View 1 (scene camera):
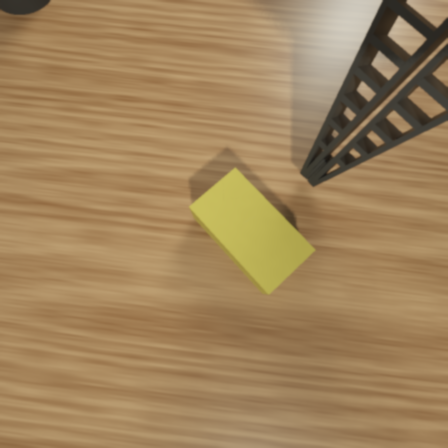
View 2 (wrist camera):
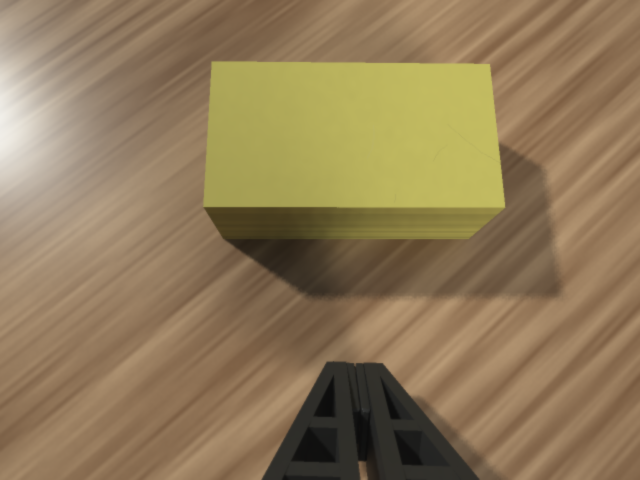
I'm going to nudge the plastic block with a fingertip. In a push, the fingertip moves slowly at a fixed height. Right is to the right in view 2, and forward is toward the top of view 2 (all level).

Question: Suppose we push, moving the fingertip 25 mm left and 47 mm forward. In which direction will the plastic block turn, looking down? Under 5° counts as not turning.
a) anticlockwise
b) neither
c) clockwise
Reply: c
